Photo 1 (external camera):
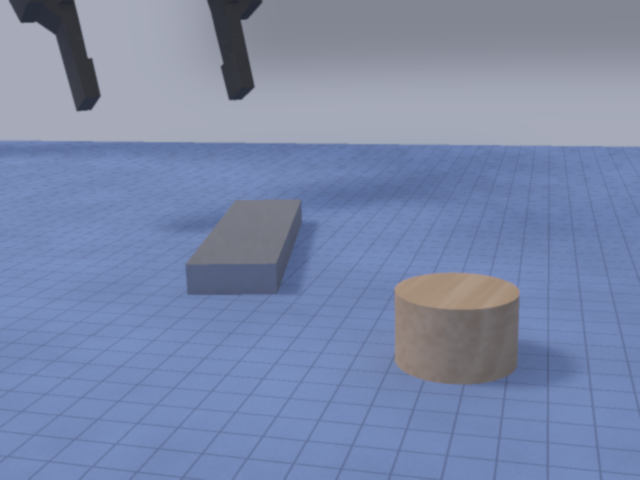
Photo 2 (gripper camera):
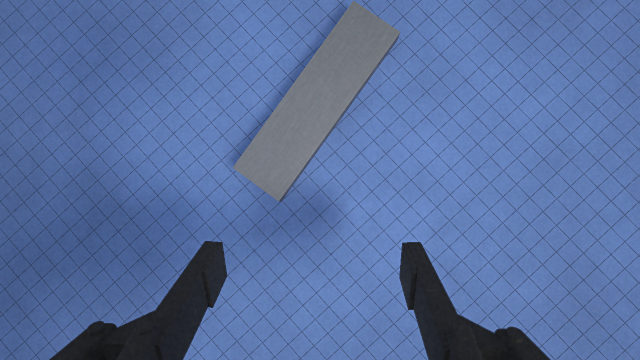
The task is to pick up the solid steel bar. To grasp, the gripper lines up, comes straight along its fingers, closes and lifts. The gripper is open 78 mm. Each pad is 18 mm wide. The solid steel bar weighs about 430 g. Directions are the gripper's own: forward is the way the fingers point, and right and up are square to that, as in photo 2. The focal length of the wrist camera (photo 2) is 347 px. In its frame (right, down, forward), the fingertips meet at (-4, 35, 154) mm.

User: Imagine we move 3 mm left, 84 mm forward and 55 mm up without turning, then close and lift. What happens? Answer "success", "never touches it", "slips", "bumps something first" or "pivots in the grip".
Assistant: slips

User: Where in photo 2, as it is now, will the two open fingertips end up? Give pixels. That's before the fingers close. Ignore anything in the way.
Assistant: (249, 102) and (377, 101)

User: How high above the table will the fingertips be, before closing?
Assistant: 13 mm

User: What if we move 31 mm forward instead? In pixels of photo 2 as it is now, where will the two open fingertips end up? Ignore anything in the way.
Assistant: (242, 224) and (389, 224)

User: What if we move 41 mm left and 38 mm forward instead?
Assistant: (171, 218) and (312, 218)
